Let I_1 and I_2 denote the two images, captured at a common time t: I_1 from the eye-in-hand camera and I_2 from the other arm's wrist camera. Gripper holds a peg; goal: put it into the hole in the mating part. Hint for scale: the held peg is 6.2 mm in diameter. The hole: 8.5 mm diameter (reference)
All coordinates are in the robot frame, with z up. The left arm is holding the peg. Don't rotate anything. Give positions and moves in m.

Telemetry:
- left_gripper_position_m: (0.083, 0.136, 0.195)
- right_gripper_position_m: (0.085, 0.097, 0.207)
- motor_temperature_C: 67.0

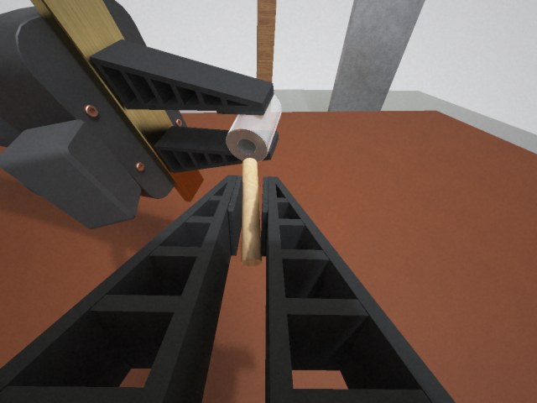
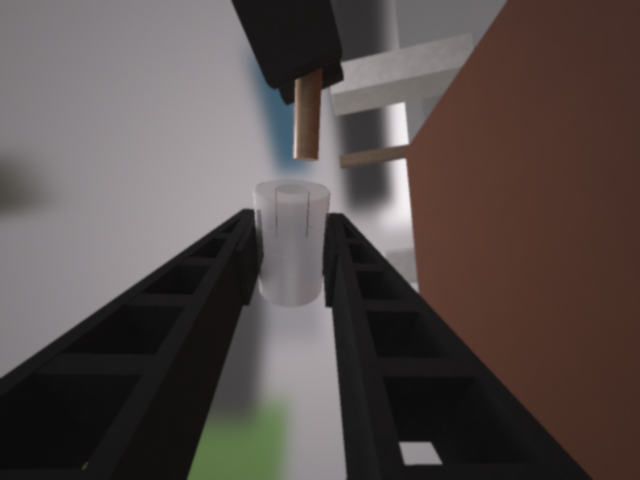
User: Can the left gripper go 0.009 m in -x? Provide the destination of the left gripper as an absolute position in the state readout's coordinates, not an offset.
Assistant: (0.074, 0.136, 0.195)
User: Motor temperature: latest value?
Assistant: 67.0 C
